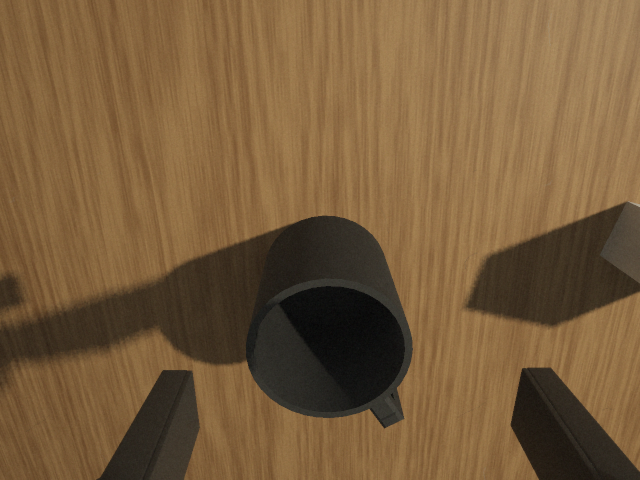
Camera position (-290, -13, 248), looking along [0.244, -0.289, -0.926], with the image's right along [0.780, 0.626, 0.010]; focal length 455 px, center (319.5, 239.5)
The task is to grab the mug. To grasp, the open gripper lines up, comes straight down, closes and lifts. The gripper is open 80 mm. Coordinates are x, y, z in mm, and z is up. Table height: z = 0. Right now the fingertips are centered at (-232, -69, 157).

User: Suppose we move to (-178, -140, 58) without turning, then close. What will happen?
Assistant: It's held firmly, and lifts cleanly.

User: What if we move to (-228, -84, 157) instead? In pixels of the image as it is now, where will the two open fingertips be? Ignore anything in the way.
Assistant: (176, 443) and (481, 440)

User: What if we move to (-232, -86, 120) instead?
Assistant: (194, 353) and (431, 352)

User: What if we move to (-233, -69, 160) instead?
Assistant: (188, 405) and (516, 402)

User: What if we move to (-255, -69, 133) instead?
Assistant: (151, 300) and (428, 298)

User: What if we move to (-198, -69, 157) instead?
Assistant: (302, 460) and (599, 458)
